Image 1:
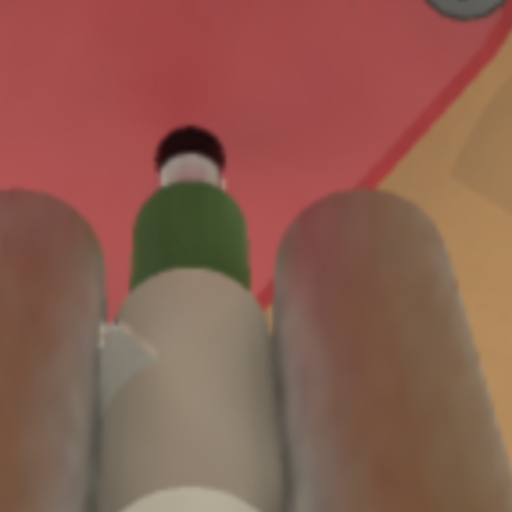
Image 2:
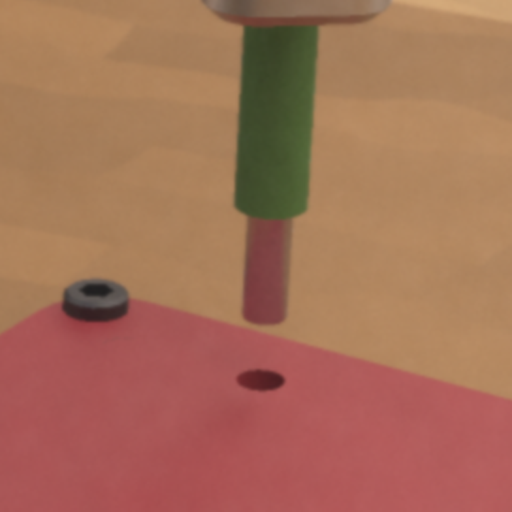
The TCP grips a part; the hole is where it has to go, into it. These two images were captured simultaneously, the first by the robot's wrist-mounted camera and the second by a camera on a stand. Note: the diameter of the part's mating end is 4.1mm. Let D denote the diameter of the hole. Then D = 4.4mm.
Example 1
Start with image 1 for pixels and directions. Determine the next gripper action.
It's lined up and straight, so guide it straight in.
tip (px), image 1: [190, 186]
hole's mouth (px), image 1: [190, 160]
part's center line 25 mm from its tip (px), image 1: [190, 312]
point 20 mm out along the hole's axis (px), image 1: [190, 251]
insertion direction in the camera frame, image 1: [0.00, -0.24, 0.97]
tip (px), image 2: [264, 316]
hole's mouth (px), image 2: [260, 380]
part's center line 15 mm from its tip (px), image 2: [273, 158]
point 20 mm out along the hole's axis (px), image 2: [272, 171]
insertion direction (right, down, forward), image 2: [-0.08, 0.96, 0.27]
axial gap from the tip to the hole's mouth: 6.2 mm
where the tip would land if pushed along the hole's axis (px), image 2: [260, 380]
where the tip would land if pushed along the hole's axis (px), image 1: [190, 160]
